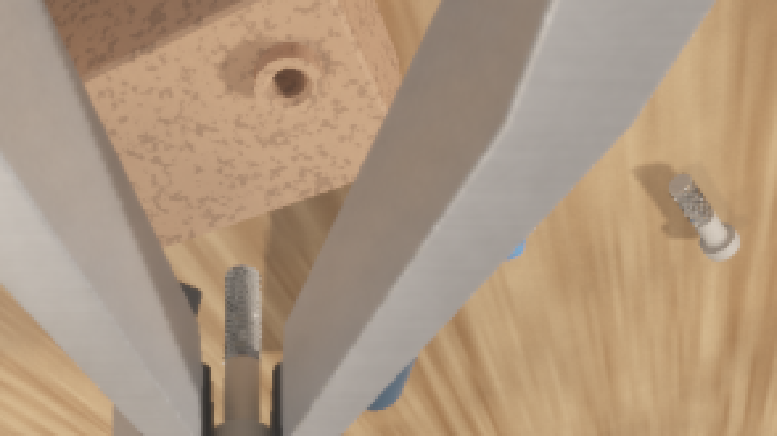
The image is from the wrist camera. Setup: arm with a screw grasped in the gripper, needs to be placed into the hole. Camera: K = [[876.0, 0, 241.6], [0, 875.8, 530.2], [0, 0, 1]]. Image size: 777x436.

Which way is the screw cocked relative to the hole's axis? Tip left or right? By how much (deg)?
0°
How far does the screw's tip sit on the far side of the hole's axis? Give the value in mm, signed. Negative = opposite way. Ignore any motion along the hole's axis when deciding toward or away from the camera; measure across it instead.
-3.9
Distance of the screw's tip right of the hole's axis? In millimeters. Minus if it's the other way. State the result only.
-8.7
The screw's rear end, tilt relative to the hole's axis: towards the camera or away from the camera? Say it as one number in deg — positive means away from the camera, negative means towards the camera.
0
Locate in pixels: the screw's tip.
x=242, y=274
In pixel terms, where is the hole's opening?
x=288, y=87
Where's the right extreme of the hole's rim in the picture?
x=306, y=87
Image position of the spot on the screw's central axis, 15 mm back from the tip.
x=242, y=352
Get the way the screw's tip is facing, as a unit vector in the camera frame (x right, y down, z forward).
[0.00, -0.94, 0.35]
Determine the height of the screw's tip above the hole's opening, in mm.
45.3
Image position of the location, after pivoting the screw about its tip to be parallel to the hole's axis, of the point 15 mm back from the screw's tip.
x=242, y=352
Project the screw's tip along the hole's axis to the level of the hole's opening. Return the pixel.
x=242, y=71
